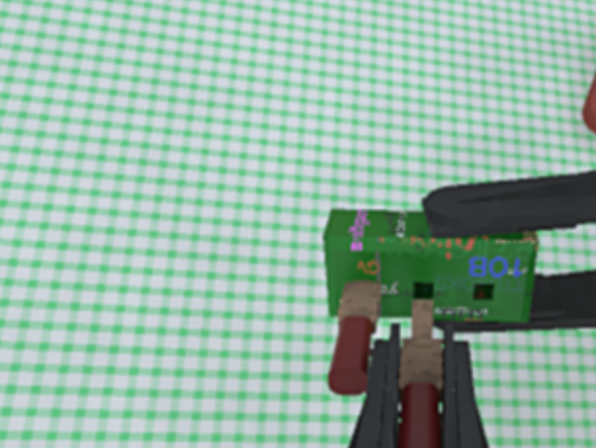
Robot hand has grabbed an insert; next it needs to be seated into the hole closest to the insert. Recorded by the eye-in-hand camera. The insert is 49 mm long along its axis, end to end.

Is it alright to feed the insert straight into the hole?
Yes. It's lined up and straight, so slide it straight in.
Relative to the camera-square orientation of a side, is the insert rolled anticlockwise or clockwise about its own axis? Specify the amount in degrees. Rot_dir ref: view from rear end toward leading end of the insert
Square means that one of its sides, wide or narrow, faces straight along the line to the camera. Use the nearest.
Hard to tell from this view: somewhere between 24.0 degrees clockwise and 5.0 degrees anticlockwise. A closer look or another angle would help.
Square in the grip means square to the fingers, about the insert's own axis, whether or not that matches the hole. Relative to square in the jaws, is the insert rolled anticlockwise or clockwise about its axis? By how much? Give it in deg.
Can't tell exactly from this view: somewhere between 25.0 degrees clockwise and 4.0 degrees anticlockwise. A closer look or another angle would help.
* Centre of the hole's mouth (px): (423, 290)
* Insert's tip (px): (422, 308)
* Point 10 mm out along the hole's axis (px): (422, 314)
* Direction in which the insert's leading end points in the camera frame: [0.01, -0.55, 0.83]
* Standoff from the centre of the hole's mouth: 7.6 mm
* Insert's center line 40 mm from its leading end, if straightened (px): (419, 431)
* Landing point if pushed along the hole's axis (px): (422, 290)
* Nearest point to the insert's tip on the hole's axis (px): (422, 308)
